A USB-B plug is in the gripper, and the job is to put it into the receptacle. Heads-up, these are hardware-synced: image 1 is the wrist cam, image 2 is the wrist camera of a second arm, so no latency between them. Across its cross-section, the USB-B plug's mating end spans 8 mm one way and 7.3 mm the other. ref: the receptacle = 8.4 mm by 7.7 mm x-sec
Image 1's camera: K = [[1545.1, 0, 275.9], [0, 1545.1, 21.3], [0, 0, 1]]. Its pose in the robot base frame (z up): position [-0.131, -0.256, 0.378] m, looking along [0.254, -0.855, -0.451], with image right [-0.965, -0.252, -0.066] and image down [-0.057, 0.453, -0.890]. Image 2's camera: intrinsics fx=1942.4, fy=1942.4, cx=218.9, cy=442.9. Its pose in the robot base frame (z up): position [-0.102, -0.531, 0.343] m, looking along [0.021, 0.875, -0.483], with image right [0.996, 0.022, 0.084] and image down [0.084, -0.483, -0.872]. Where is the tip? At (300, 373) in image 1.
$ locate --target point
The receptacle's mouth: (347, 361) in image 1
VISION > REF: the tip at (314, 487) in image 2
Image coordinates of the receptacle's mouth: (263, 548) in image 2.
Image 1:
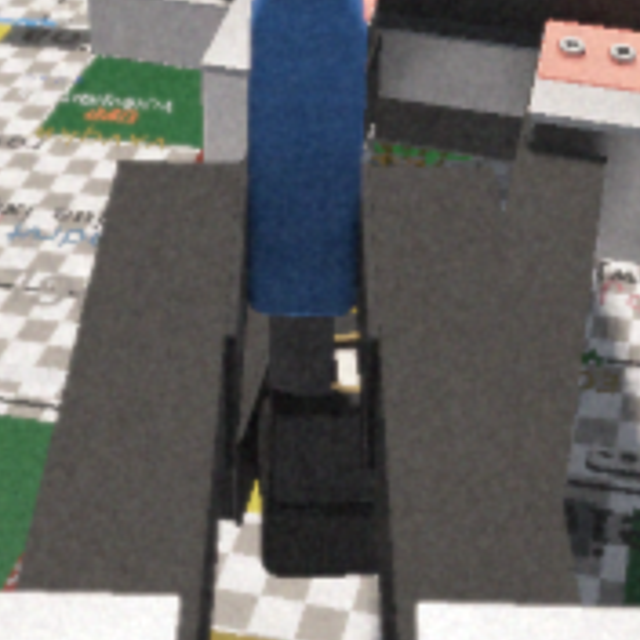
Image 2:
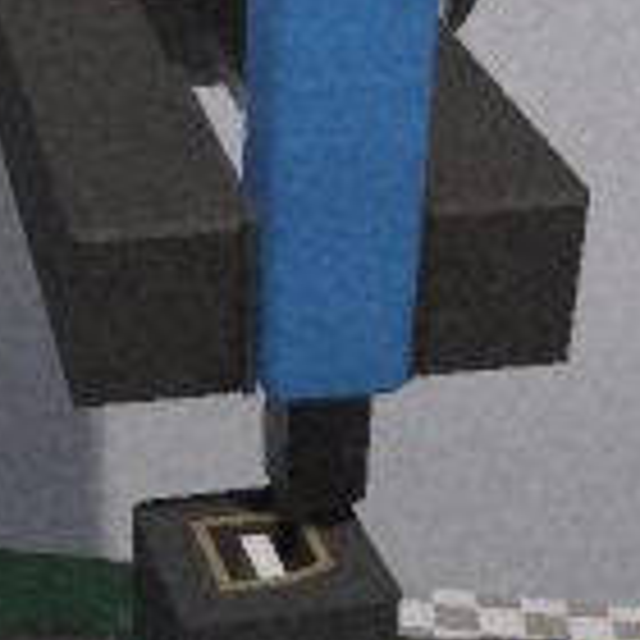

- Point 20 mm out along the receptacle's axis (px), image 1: (350, 220)
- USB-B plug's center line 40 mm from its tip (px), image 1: (307, 60)
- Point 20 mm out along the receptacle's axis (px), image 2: (272, 330)
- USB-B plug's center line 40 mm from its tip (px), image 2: (339, 30)
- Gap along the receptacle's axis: 2.2 mm
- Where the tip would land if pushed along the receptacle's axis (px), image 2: (313, 510)
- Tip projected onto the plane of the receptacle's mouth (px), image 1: (300, 389)
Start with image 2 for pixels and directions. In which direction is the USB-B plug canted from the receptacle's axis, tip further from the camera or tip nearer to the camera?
Further
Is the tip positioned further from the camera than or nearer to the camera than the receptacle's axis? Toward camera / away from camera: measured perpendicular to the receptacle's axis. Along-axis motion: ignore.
Further
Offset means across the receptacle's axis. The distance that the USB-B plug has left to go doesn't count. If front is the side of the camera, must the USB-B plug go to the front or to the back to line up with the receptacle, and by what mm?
To the front, 6.3 mm.
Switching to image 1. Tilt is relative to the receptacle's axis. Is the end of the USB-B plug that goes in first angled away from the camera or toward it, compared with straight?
toward
